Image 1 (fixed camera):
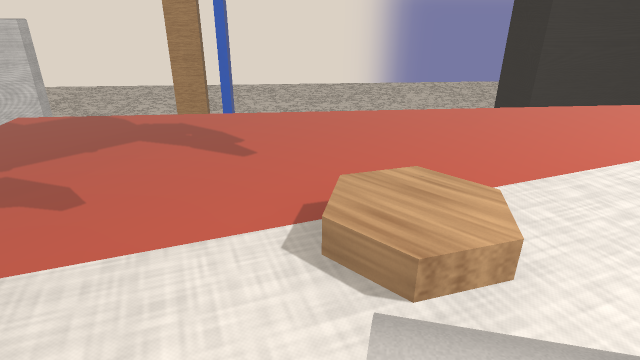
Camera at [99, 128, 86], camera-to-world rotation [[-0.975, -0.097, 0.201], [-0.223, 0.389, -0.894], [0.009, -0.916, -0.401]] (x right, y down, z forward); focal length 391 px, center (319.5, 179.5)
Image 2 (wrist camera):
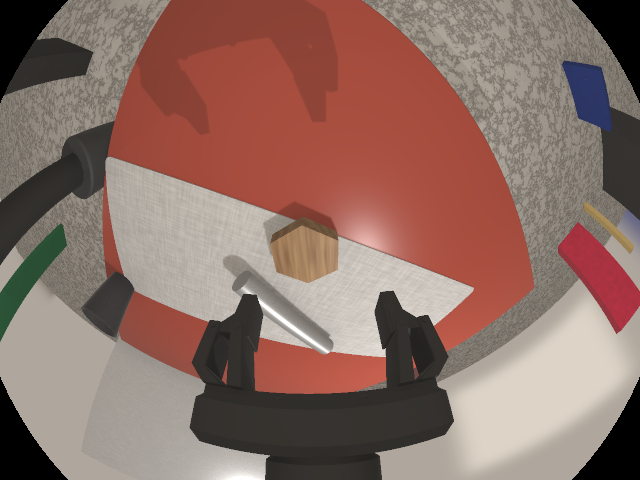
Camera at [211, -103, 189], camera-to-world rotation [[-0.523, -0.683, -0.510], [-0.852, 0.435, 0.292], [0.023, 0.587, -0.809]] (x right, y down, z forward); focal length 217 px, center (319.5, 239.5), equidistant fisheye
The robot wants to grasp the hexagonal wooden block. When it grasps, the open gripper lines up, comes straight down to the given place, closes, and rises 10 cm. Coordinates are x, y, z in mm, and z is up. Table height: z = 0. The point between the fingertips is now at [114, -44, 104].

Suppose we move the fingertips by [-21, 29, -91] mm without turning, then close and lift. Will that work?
Yes.
